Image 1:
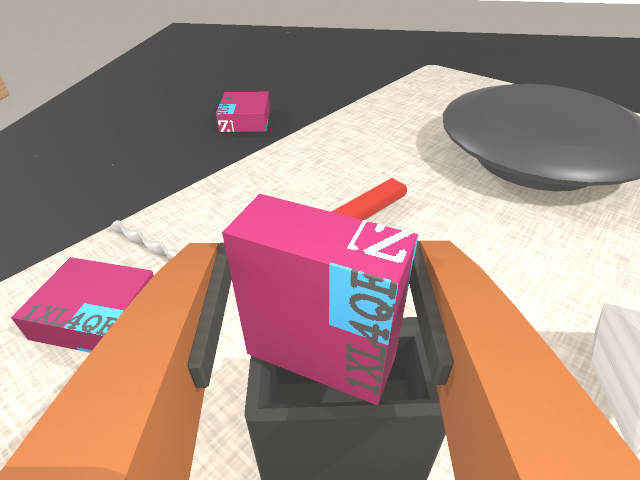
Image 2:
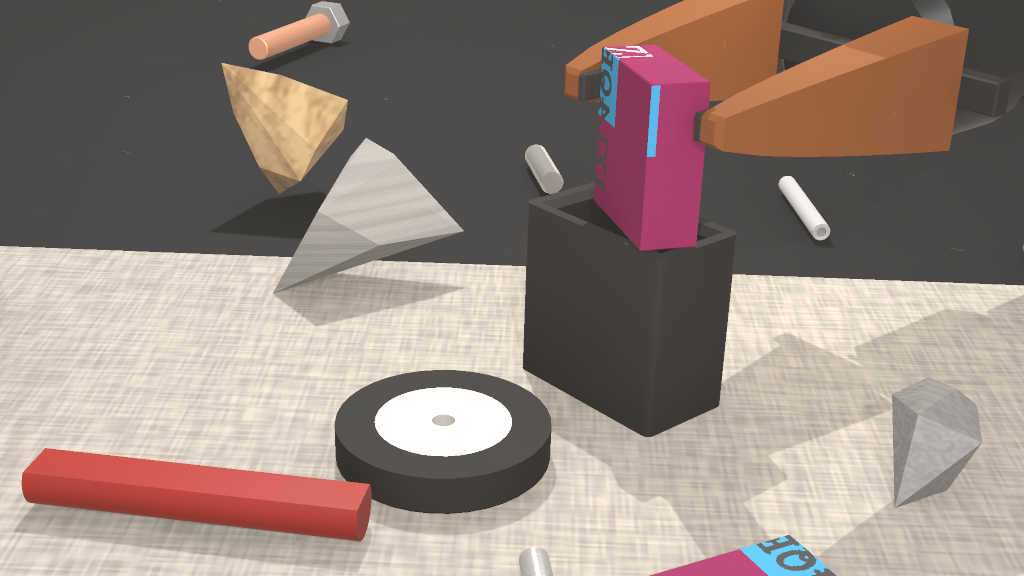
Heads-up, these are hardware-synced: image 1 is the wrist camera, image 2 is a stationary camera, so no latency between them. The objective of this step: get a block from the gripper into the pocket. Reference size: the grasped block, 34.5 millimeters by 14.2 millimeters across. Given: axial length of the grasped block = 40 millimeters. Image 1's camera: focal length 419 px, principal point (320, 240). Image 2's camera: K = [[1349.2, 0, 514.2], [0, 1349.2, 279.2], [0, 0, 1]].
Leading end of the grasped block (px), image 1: (320, 355)
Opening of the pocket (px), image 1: (346, 363)
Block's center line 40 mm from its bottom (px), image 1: (319, 233)
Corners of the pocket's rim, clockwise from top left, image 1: (271, 336), (415, 331), (431, 394), (267, 400)
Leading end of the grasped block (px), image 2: (642, 223)
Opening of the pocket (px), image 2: (630, 216)
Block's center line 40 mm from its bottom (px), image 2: (654, 65)
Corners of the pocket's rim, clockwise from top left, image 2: (552, 202), (602, 188), (711, 231), (660, 248)
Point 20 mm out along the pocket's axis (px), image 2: (635, 141)
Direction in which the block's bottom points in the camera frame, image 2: [-0.03, 0.91, 0.41]
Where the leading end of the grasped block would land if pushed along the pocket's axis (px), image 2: (642, 226)
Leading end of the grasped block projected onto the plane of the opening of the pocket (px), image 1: (320, 357)
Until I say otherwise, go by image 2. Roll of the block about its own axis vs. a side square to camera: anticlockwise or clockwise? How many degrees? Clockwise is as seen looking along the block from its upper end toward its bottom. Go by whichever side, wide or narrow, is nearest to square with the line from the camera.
Anticlockwise, 22°
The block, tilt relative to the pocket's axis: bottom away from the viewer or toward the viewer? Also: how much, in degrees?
0°
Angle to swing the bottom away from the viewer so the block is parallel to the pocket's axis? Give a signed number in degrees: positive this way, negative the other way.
0
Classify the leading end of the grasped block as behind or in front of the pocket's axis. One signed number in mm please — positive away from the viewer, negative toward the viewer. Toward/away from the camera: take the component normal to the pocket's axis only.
-6
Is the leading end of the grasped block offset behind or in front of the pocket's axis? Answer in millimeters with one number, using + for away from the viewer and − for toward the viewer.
-6
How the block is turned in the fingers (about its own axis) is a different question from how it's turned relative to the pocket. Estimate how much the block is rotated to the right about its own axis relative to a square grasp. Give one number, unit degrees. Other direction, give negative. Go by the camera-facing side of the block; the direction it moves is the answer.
-24
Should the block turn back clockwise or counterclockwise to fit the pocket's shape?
counterclockwise
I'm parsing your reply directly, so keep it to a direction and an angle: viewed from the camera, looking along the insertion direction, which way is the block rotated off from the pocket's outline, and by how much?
clockwise 26°
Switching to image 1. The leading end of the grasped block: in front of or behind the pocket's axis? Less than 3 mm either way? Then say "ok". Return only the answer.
ok
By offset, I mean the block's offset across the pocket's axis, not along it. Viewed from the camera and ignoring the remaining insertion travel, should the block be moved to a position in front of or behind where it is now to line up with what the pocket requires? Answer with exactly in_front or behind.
in_front
